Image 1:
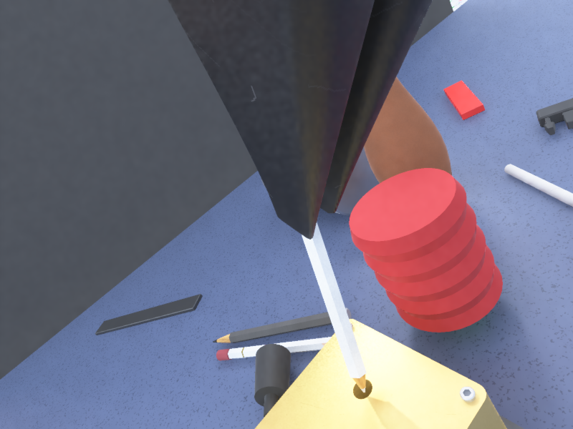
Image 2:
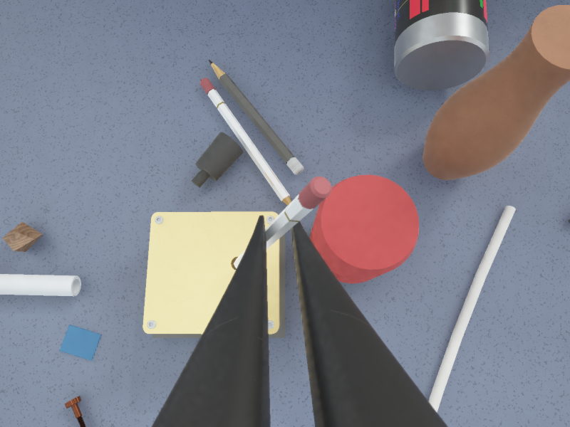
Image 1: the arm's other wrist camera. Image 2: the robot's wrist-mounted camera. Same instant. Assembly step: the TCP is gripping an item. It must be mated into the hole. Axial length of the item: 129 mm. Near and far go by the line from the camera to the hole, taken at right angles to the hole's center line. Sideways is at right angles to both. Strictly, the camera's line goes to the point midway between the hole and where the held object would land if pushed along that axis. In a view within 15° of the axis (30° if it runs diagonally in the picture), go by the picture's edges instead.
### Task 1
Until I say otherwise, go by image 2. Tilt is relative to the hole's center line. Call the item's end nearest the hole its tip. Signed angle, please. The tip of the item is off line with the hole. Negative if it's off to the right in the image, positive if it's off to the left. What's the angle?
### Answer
19°

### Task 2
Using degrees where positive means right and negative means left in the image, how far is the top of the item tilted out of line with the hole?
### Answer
19°

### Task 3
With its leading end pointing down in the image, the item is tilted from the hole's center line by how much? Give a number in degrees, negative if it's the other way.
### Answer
6

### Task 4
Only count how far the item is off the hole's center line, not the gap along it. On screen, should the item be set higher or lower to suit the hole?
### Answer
higher

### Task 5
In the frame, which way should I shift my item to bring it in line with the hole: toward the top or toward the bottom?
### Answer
top

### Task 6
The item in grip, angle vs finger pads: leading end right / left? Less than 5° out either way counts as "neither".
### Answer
left

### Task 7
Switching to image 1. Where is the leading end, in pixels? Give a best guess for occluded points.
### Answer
[364, 391]

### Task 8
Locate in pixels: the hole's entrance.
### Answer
[362, 389]

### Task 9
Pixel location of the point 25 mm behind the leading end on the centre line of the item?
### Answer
[346, 340]

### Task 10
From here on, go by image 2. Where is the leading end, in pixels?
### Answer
[236, 267]

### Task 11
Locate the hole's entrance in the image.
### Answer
[238, 263]

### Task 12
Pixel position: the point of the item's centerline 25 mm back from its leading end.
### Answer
[246, 258]

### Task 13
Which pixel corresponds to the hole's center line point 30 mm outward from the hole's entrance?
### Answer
[231, 256]

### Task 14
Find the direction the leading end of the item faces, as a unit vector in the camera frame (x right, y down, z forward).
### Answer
[-0.32, 0.31, 0.89]

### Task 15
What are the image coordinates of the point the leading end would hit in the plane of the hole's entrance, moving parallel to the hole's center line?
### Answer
[236, 267]

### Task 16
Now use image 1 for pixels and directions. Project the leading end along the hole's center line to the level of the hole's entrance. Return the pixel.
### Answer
[365, 393]

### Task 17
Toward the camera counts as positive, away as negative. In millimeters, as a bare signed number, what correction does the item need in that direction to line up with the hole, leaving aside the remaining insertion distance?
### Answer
-2.8

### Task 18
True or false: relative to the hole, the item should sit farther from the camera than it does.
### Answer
True
